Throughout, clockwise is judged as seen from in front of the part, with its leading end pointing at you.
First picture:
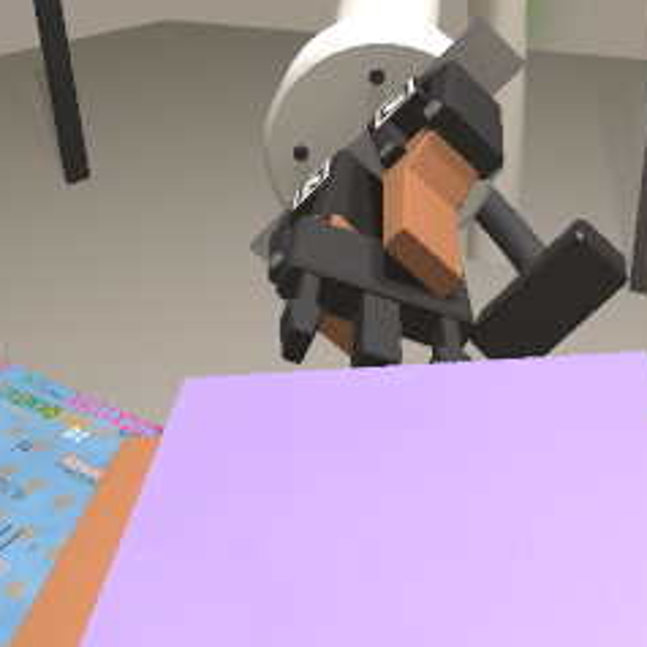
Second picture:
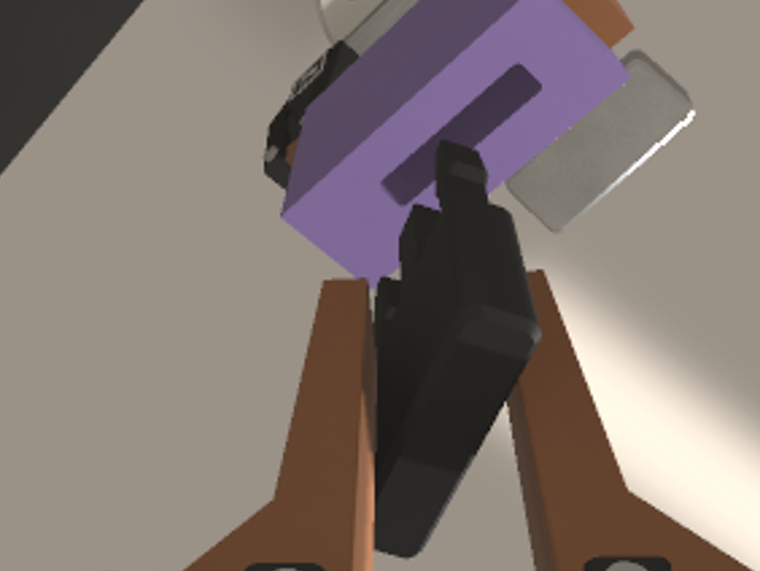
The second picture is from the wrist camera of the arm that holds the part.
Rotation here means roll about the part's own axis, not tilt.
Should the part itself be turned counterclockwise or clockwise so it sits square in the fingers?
clockwise
